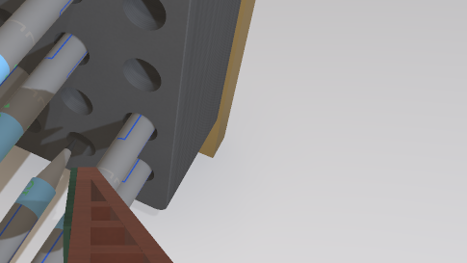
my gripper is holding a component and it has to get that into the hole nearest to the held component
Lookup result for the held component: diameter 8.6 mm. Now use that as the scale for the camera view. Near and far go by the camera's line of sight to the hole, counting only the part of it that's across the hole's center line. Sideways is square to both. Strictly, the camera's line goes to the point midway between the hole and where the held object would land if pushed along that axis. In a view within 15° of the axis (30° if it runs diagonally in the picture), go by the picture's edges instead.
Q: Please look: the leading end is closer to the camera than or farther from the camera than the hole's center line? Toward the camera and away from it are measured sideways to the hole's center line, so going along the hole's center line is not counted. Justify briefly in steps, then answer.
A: Leading end at x=75, y=140, hole at x=76, y=101
Gap along the axis ≈ 10.2 mm
Pushed straight in, it lands at x=91, y=117
Its miss has a component of 3.9 px farther from the camera
Scale that way ≈ 1.71 px/mm
Offset = 3.9 / 1.71 = 2.3 mm
=> farther
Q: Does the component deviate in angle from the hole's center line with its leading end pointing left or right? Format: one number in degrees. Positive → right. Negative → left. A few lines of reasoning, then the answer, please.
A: Leading end at x=75, y=140
30 mm back along its center line: x=23, y=215
If it were straight, that would be at x=22, y=213
The difference has a component of 2.4 px right
At about 3.48 px/mm, that's 2.4 / 3.48 = 0.7 mm
Its rear end leans asin(0.7 / 30) = 1° that way, so its leading end points left
=> -1
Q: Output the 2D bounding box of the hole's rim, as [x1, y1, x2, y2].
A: [60, 87, 92, 114]
